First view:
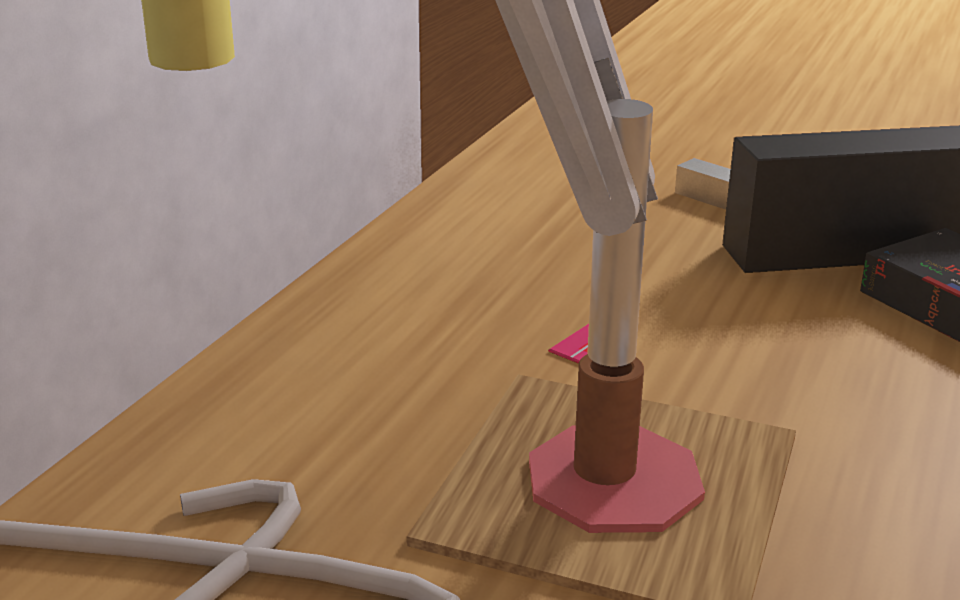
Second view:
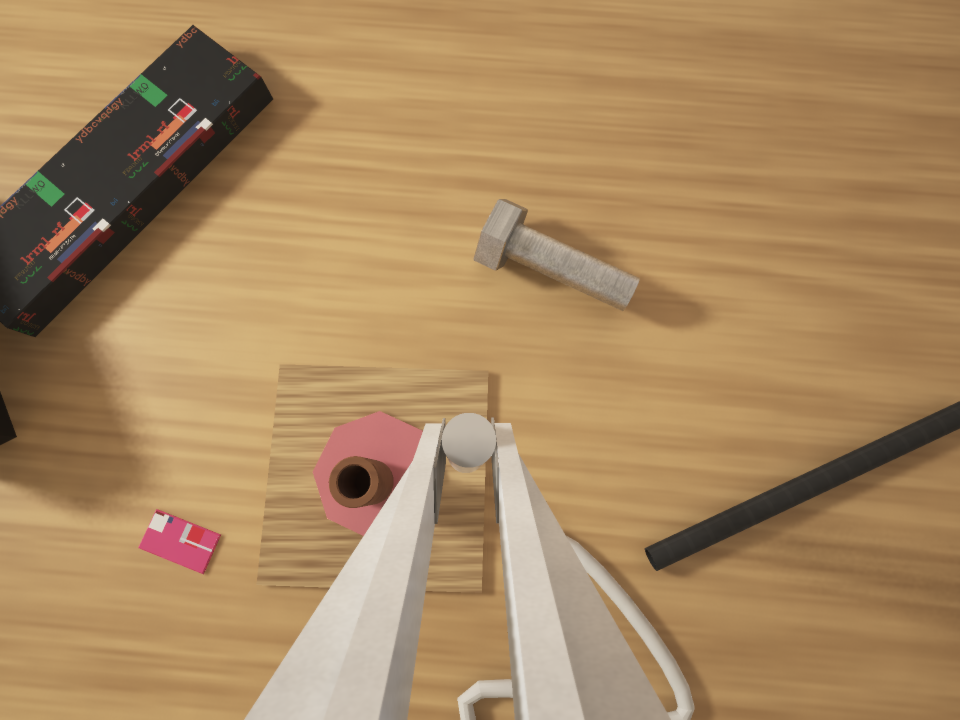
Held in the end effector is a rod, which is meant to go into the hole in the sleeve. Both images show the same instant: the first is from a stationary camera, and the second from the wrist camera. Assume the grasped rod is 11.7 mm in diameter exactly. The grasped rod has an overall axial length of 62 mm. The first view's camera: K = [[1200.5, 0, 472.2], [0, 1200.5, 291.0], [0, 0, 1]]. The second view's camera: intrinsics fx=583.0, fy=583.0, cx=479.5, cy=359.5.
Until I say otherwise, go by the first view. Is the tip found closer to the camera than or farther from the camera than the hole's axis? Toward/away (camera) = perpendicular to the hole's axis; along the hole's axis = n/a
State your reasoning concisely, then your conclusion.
The first view: tip at (611, 353), hole at (611, 365)
The second view: tip at (466, 454), hole at (353, 481)
Let g be the gap along the axis, d the offset away from the first view's camera, and s the offset to the right in the first view
s ≈ -0.1 mm
In the first view it looks 2.8 mm out along the axis: 0.86 g + 0.51 d = 2.8
In the second view it looks -34.6 mm out along the axis: 0.21 g + 0.96 d + 0.21 s = -34.6
Solving: g = 28.3 mm, d = -42.2 mm
So: closer

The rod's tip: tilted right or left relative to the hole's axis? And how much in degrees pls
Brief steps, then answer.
Tip at (611, 353)
50 mm back along its center line: (622, 161)
If it were straight, that would be at (624, 158)
The difference has a component of 1.3 px left
At about 4.54 px/mm, that's 1.3 / 4.54 = 0.3 mm
Its rear end leans asin(0.3 / 50) = 0° that way
So: 0 degrees

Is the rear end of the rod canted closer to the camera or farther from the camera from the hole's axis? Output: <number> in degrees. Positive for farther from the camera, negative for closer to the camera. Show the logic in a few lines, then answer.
If it were straight, the rod would be seen about 60° from end-on
It's seen about 58° from end-on
Its rear end leans 60 - 58 = 2° closer to the camera, so its tip points farther from the camera
So: -2
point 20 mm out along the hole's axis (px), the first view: (615, 302)
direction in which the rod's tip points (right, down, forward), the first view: [0.01, 0.87, 0.49]
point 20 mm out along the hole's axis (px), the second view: (340, 481)
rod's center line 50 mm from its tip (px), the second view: (468, 443)
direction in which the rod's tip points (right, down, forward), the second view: [-0.03, 0.21, 0.98]
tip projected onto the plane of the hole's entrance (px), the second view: (468, 458)
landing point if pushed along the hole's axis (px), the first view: (605, 449)

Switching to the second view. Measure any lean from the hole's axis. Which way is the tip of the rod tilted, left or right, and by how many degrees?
Left, 2 degrees

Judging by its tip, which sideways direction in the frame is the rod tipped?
Left

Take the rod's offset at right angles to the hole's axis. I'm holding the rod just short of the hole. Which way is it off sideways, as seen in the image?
Right.

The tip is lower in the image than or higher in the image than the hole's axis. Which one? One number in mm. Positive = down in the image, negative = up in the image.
-8.5
